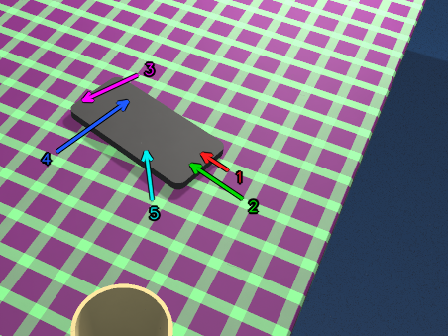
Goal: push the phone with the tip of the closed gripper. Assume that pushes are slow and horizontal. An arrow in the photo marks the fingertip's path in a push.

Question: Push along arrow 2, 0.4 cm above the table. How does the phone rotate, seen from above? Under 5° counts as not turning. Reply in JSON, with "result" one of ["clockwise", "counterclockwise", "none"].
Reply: {"result": "none"}

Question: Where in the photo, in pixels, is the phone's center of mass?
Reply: [145, 129]

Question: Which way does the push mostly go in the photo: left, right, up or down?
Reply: left

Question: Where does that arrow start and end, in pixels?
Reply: From [241, 198] to [191, 164]
